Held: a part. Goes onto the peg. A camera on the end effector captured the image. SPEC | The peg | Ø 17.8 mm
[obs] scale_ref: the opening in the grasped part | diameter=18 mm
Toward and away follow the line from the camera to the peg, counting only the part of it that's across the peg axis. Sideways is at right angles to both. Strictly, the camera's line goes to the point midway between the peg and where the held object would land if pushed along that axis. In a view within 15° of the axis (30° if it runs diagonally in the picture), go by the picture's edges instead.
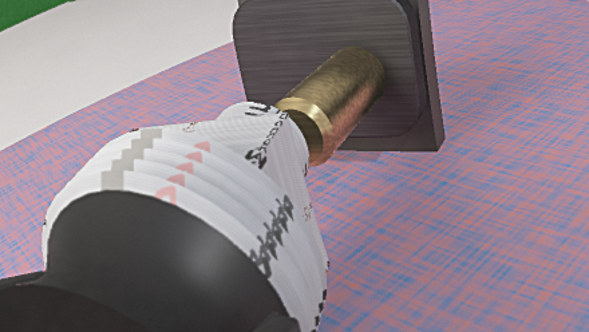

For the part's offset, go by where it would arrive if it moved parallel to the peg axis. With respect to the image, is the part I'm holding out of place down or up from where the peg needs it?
up
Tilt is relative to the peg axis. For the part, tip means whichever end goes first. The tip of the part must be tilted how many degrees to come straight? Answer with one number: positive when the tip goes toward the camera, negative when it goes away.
+9°
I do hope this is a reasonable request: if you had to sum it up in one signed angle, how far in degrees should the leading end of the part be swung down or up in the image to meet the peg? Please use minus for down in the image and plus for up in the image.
-7°
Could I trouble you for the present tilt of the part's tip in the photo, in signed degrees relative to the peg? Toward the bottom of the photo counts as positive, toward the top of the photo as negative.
-7°
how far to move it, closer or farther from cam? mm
closer, 2.4 mm
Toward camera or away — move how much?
2.4 mm toward the camera.
